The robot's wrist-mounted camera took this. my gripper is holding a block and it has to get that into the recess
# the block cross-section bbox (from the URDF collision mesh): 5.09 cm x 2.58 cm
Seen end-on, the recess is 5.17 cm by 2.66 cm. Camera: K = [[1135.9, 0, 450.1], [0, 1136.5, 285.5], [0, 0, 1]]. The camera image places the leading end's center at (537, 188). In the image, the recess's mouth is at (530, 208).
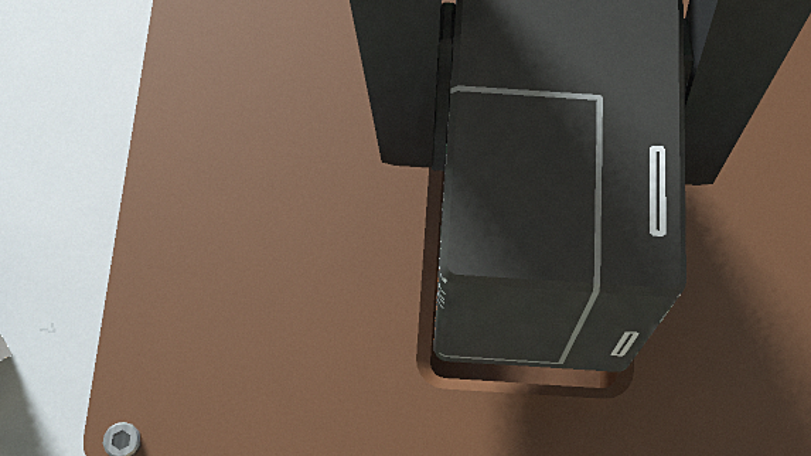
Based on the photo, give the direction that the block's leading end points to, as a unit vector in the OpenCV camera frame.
[-0.03, 0.32, 0.95]
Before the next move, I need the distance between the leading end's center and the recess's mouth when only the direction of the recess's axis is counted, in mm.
10.1 mm
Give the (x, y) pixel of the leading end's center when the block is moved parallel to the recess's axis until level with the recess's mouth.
(529, 216)
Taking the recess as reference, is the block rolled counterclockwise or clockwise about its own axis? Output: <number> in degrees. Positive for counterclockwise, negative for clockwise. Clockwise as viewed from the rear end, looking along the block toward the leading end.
0
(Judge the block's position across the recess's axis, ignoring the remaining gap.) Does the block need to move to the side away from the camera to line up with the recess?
Yes
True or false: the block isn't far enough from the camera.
True
